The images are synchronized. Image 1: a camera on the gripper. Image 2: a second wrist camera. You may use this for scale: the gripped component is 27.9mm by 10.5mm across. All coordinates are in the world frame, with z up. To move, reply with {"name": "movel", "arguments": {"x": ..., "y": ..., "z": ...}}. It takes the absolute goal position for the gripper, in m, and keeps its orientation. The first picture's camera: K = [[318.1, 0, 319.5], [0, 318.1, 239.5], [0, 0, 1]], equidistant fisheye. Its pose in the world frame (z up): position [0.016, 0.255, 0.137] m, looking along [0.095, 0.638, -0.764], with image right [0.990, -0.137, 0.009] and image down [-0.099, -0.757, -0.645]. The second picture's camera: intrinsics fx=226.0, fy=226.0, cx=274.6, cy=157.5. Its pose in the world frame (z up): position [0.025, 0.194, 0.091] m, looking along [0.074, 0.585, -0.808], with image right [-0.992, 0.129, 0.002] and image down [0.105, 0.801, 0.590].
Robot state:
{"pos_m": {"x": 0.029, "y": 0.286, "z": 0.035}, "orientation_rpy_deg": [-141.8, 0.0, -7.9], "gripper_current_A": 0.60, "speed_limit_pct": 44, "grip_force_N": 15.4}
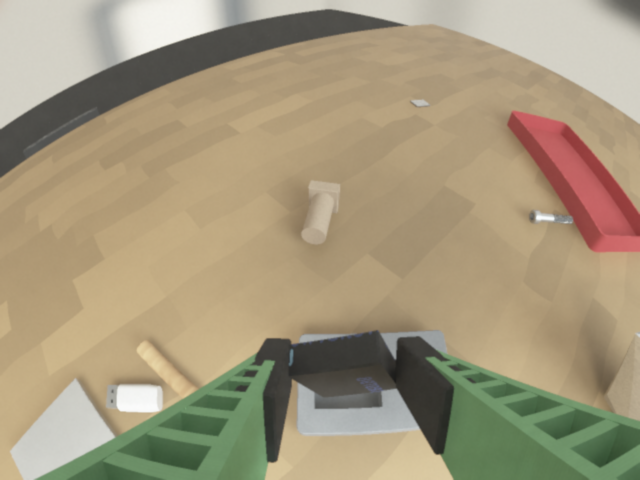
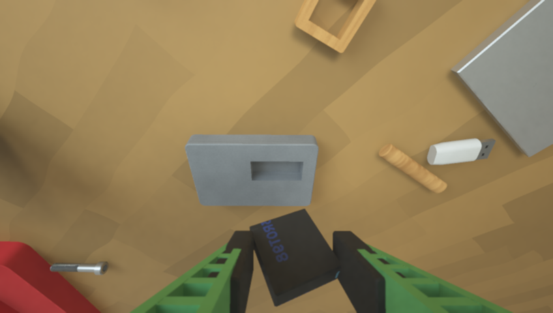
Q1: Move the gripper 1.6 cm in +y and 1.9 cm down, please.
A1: {"name": "movel", "arguments": {"x": 0.029, "y": 0.302, "z": 0.016}}

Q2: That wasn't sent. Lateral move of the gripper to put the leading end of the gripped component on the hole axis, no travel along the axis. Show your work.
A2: Now at {"x": 0.029, "y": 0.286, "z": 0.035}
Move by {"x": 0.001, "y": 0.005, "z": 0.000}
x: 0.029 + 0.001 = 0.030
y: 0.286 + 0.005 = 0.291
z: 0.035 + 0.000 = 0.035
Answer: {"name": "movel", "arguments": {"x": 0.030, "y": 0.291, "z": 0.035}}
